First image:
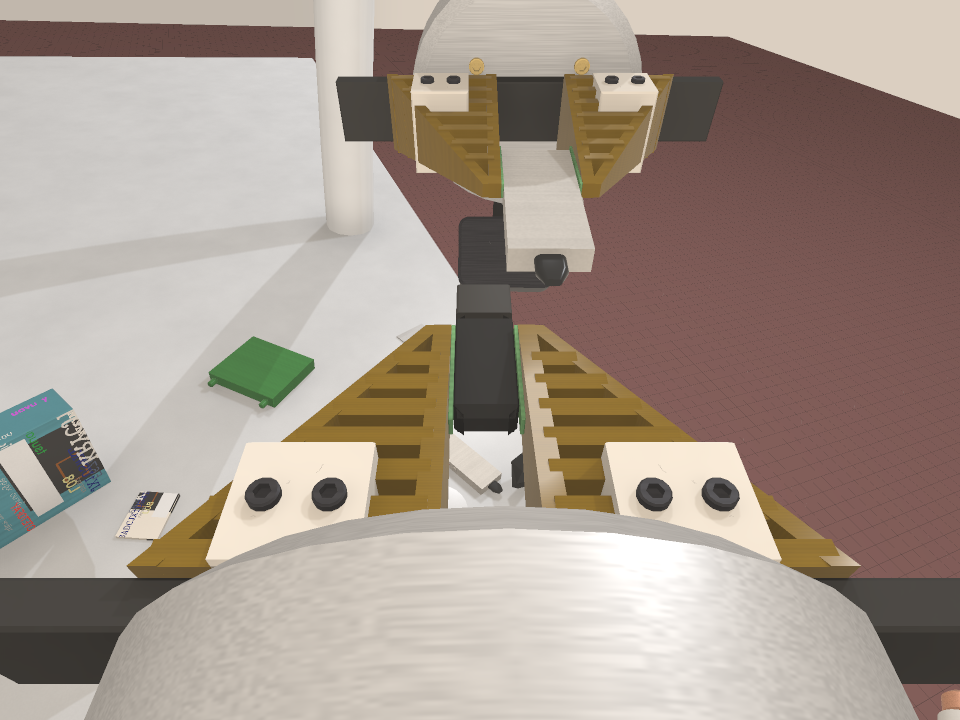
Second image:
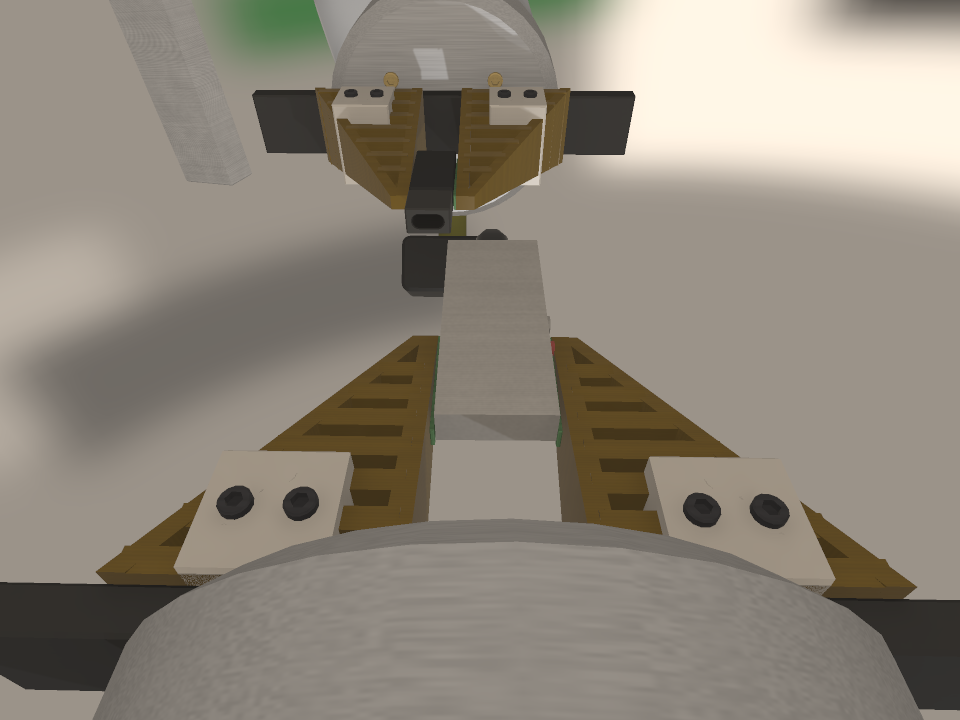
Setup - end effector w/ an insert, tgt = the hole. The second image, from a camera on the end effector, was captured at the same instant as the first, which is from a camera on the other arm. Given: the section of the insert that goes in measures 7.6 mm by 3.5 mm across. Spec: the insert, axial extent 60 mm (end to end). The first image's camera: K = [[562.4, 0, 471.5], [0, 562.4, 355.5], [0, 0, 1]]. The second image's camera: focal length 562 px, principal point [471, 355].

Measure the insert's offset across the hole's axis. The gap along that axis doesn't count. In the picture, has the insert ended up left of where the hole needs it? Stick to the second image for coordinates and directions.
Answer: No
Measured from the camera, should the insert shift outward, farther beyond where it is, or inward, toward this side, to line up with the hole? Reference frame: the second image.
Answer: Outward
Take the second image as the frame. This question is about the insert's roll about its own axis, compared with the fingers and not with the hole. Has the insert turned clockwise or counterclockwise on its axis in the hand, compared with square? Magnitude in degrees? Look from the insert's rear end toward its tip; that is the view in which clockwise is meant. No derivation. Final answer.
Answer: 0°
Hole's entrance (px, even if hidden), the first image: [483, 296]
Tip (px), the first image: [553, 282]
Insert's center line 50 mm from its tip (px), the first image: [536, 175]
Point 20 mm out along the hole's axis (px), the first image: [482, 244]
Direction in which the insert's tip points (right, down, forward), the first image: [-0.01, 0.70, -0.71]
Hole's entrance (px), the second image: [427, 221]
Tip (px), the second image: [491, 232]
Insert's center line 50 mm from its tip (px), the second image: [495, 384]
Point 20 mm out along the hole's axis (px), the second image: [420, 268]
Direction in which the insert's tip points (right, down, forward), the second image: [0.01, -0.69, 0.73]
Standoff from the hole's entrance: 5.4 mm
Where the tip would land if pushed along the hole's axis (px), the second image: [491, 220]
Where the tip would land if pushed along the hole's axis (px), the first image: [556, 298]
